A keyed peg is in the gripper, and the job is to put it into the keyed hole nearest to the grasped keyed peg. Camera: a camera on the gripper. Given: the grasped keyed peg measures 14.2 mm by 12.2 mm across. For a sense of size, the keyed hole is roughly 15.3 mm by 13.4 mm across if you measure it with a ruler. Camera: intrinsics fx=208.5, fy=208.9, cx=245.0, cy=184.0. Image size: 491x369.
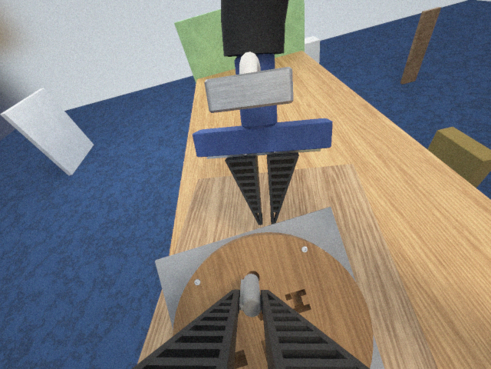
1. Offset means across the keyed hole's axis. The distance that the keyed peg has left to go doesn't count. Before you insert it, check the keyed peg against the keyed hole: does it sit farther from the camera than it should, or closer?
Closer
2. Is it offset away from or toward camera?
Toward
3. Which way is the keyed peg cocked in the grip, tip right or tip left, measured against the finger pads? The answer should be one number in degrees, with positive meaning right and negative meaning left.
-1
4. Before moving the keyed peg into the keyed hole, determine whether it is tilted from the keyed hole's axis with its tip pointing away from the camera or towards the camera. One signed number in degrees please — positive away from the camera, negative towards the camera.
-6
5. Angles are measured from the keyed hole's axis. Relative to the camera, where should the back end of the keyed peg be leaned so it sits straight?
Toward the camera
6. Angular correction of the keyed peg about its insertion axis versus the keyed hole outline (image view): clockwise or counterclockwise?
counterclockwise
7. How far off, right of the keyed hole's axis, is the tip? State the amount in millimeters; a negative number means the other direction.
-2
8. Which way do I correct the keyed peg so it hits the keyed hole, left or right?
right
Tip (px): (251, 280)
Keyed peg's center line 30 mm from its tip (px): (251, 303)
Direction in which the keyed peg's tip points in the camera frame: [0.01, -0.04, 1.00]
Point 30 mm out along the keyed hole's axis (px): (253, 291)
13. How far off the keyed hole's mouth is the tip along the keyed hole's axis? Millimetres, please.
Hard to tell from this far: probably 20 to 43 mm. A closer look would settle it.
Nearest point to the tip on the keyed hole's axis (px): (253, 293)
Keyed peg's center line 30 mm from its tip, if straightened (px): (251, 298)
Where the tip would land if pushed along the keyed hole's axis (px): (250, 267)
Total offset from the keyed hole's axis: 10 mm
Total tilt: 6°
